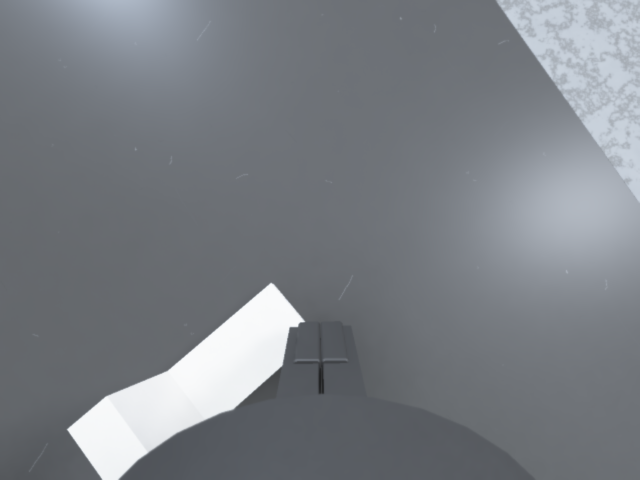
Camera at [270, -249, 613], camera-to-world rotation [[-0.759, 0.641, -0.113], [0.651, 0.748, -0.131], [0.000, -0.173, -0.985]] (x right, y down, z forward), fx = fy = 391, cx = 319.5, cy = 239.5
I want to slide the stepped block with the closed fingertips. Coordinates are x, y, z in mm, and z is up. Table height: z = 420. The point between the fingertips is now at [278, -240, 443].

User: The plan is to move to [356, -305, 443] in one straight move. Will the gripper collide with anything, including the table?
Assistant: Yes.

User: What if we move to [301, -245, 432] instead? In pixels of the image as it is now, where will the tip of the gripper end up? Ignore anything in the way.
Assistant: [273, 362]
